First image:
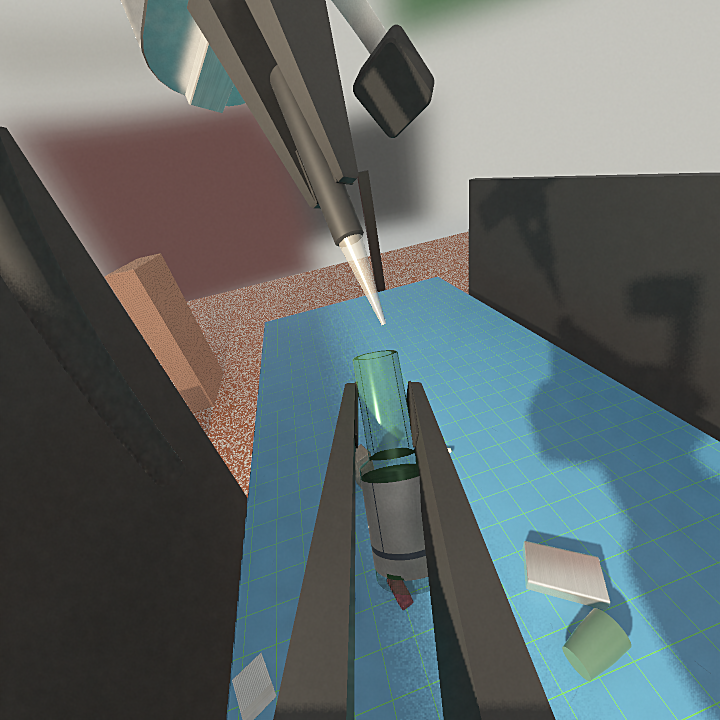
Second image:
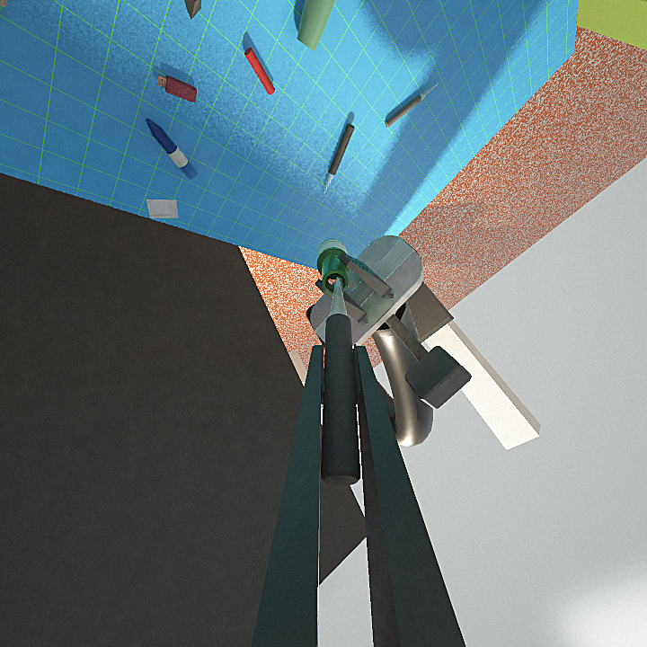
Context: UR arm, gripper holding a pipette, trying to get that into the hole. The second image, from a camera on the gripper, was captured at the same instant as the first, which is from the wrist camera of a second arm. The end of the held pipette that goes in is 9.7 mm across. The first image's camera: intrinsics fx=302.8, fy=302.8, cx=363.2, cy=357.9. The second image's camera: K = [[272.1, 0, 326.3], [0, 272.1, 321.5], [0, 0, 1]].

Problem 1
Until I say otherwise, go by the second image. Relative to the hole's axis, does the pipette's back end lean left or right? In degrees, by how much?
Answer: 3 degrees left
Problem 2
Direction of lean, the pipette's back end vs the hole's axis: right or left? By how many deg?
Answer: 3 degrees left
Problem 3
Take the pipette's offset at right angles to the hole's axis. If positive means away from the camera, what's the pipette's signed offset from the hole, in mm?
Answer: -7 mm
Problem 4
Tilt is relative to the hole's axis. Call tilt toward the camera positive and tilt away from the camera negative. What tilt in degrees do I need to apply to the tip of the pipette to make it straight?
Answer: -15°
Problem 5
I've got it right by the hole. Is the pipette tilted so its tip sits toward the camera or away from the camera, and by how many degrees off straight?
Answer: Tip toward the camera, 15°
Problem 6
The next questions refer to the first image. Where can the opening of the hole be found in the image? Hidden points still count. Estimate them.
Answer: [374, 355]
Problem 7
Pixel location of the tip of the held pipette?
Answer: [384, 324]
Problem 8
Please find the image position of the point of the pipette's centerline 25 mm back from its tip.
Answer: [360, 265]
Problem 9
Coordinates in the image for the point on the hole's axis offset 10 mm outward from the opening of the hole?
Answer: [370, 329]
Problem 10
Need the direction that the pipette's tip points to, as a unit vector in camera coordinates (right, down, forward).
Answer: [0.37, 0.93, 0.02]
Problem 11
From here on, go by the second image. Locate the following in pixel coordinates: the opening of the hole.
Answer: [335, 283]
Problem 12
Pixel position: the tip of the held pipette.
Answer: [337, 278]
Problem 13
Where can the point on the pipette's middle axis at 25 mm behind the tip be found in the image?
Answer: [338, 307]
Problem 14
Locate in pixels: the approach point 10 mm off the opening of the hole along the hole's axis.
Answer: [335, 289]
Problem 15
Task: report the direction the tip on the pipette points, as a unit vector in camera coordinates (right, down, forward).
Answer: [0.02, -0.69, 0.72]
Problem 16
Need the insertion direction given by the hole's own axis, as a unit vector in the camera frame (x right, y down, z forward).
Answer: [-0.01, -0.47, 0.88]
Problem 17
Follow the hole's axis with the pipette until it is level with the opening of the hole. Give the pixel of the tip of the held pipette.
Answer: [336, 272]
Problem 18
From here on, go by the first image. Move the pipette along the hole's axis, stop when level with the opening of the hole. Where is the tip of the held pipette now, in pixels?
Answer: [389, 354]
